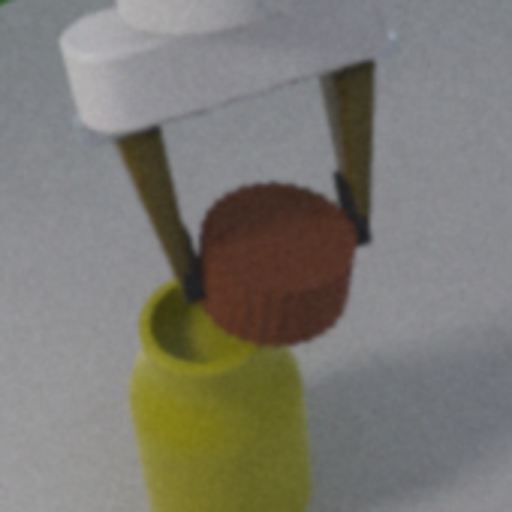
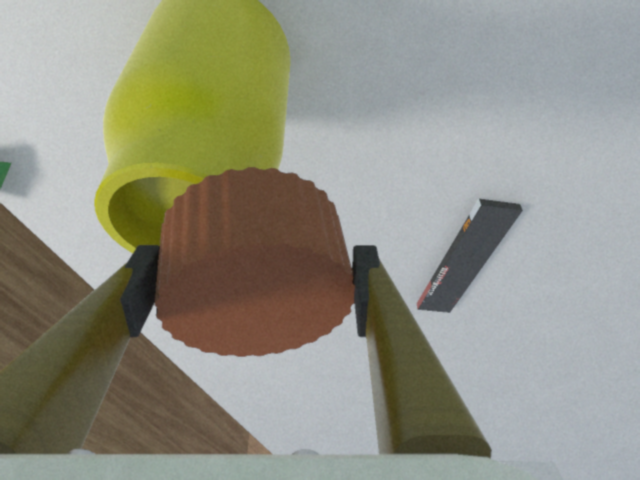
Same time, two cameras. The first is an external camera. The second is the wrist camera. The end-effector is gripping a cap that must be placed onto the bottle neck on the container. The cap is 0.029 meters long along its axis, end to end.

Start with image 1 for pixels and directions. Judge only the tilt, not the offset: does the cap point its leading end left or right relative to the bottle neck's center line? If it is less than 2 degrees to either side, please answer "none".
Left

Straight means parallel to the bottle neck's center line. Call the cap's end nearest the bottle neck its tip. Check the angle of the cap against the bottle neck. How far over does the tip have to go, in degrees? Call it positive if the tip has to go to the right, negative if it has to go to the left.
+8°

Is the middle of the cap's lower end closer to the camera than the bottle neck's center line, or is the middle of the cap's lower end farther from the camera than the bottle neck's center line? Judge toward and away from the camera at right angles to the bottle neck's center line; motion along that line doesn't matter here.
Farther

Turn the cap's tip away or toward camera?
away
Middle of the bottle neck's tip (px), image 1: (204, 319)
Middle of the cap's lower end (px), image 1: (272, 290)
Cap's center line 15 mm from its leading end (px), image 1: (275, 262)
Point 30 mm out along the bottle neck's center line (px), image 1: (197, 267)
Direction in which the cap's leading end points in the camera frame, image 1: [-0.09, 0.70, 0.71]
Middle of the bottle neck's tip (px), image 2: (173, 223)
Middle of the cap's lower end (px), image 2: (253, 234)
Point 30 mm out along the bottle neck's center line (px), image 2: (152, 298)
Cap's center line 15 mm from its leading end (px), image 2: (256, 270)
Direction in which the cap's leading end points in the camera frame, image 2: [-0.15, -0.75, 0.65]
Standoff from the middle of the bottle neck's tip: 4.5 mm
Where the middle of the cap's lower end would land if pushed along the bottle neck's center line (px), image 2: (254, 224)
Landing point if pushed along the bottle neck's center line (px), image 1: (273, 297)
